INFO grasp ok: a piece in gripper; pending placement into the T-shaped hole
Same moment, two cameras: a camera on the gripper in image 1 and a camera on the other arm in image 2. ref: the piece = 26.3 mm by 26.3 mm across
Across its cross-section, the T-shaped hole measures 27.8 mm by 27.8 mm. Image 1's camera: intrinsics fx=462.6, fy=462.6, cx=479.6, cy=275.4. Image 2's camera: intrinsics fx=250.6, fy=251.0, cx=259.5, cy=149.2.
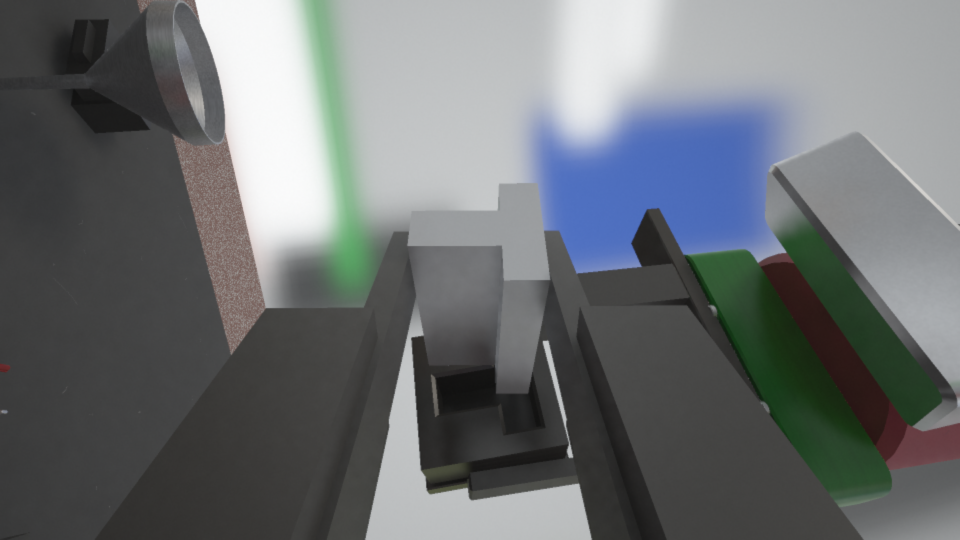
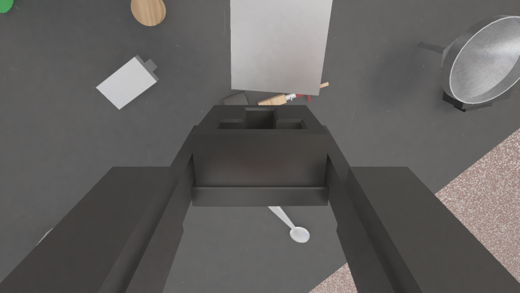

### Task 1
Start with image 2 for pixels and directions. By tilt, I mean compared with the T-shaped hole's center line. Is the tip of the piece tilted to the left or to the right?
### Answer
The tip is tilted to the left.
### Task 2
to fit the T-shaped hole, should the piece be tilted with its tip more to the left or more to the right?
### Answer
right
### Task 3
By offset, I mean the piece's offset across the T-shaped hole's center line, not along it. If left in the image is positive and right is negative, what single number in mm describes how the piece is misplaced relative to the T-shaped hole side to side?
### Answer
-6 mm
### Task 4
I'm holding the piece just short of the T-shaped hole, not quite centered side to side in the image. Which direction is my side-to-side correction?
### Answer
Leftward.
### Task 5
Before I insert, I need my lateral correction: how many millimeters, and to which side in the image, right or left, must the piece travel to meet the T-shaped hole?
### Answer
6 mm, left
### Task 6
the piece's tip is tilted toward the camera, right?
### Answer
no
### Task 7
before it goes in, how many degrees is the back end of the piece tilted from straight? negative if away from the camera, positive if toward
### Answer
+5°
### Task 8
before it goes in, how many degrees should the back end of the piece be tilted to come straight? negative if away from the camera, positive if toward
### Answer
-5°
